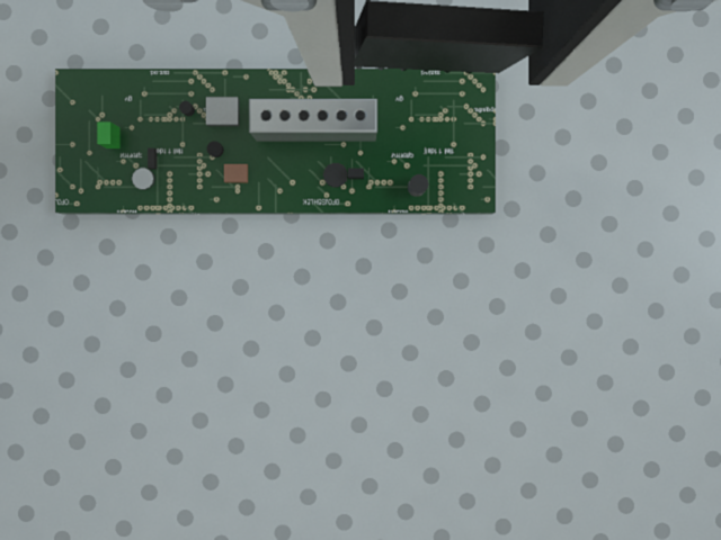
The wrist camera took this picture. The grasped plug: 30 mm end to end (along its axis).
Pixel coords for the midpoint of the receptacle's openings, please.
[312, 115]
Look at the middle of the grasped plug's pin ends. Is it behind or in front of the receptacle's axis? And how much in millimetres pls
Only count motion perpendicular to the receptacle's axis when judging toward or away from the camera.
4 mm behind
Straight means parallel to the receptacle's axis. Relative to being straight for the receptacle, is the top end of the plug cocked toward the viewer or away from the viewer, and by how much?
Toward the viewer, 7.4°
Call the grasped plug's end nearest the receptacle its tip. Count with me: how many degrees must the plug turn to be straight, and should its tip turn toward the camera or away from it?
7.4 degrees, toward the camera.
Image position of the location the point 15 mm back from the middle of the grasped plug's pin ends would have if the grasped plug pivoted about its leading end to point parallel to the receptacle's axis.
[422, 38]
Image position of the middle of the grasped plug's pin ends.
[414, 67]
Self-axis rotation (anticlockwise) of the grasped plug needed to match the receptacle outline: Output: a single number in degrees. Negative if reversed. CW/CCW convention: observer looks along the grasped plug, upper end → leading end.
0.0
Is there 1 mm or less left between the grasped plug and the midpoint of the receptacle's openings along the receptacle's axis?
no
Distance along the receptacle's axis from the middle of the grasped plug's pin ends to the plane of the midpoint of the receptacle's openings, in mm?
23 mm
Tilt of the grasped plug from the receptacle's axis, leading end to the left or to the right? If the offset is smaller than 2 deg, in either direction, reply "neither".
left
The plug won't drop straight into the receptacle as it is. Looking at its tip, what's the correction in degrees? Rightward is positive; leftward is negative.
+8.2°
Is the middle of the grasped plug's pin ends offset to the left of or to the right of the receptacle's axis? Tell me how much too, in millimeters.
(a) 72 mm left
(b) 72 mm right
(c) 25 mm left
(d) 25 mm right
d
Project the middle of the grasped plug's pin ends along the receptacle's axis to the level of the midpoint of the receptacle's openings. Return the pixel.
[405, 99]
